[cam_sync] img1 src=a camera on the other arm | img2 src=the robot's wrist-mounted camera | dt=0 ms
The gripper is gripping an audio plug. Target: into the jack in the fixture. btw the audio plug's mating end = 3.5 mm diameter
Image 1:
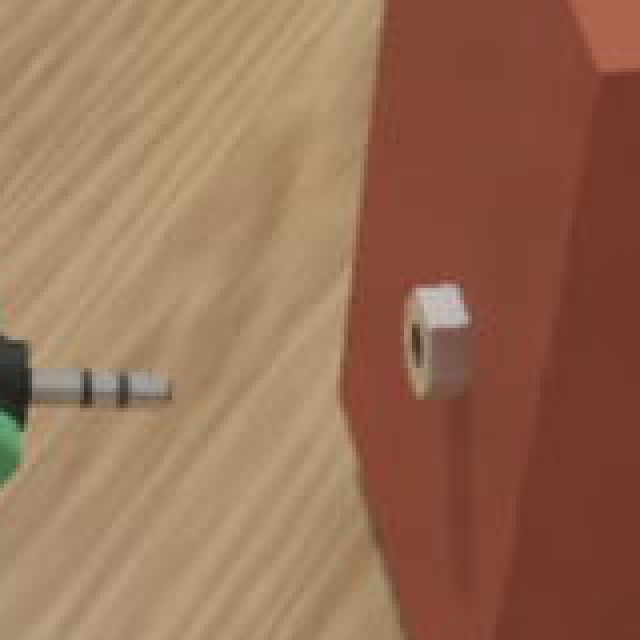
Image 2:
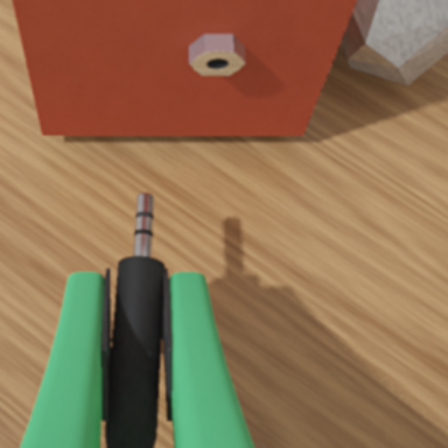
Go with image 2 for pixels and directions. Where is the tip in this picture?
[145, 195]
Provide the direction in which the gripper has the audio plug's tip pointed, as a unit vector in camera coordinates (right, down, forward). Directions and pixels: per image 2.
[0.06, -0.82, 0.57]
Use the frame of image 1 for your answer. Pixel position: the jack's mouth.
[417, 345]
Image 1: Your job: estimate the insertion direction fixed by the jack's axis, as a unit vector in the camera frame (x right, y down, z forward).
[0.99, -0.10, 0.12]
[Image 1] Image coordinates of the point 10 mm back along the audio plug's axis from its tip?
[65, 388]
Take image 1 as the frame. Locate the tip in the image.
[169, 392]
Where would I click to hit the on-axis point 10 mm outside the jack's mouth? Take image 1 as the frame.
[308, 354]
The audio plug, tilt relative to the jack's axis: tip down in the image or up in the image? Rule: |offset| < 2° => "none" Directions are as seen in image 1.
down
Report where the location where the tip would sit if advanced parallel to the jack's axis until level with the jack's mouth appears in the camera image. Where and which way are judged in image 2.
[145, 102]
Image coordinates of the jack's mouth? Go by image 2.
[217, 63]
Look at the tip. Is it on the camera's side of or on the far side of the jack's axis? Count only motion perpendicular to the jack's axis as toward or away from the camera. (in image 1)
far side
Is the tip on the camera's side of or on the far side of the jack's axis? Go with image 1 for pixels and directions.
far side
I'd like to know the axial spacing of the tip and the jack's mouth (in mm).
19.6 mm
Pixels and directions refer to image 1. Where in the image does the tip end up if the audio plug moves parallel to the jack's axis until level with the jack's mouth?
[370, 375]
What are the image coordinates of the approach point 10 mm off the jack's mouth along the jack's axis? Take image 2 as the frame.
[219, 112]
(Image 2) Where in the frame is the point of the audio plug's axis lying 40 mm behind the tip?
[131, 416]
